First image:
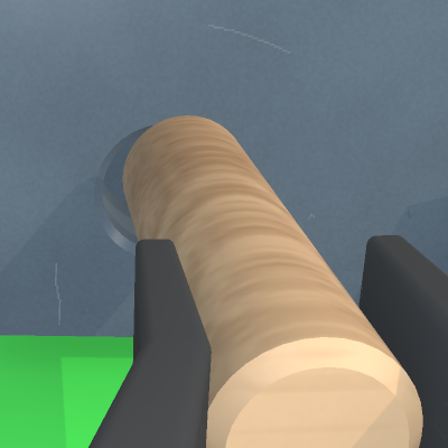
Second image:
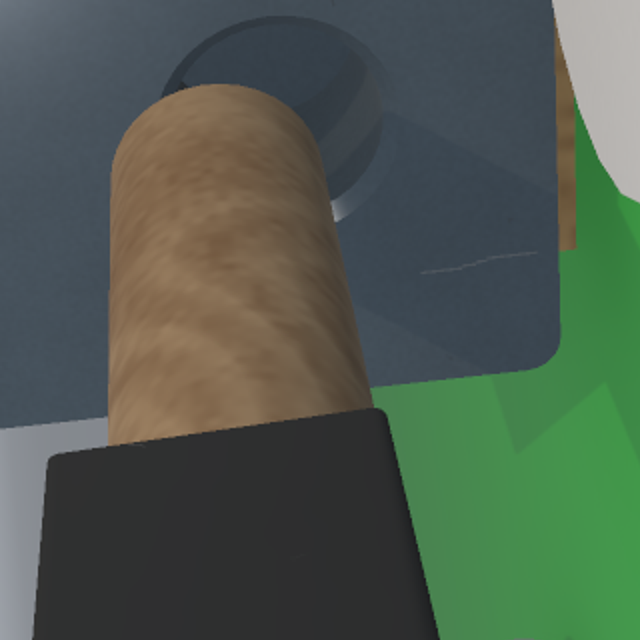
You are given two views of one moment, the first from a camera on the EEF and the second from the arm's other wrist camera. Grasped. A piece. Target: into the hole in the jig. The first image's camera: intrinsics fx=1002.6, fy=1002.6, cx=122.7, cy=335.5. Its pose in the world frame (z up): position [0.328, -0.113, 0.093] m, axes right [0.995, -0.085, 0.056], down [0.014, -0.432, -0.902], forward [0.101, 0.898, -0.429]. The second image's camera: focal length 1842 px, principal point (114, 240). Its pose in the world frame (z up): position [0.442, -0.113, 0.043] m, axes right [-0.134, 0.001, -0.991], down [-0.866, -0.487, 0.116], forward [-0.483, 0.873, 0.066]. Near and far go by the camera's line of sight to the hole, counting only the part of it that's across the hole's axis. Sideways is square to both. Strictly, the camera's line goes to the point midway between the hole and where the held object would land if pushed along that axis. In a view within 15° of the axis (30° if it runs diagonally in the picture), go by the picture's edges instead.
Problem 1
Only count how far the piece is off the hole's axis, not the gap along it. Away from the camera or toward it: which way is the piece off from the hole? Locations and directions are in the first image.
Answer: toward
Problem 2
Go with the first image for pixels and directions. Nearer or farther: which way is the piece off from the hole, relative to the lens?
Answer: Nearer
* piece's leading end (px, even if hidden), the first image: (183, 174)
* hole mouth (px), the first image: (164, 193)
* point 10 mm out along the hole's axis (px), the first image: (171, 211)
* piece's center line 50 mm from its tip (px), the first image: (237, 285)
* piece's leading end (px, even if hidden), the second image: (216, 172)
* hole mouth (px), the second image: (277, 130)
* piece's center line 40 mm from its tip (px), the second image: (237, 392)
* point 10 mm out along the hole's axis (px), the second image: (285, 172)
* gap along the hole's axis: 10.7 mm
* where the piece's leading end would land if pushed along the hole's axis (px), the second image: (211, 126)
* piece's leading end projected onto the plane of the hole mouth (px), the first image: (175, 157)
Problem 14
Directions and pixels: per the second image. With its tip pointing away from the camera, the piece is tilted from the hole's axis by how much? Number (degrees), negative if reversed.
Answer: 0
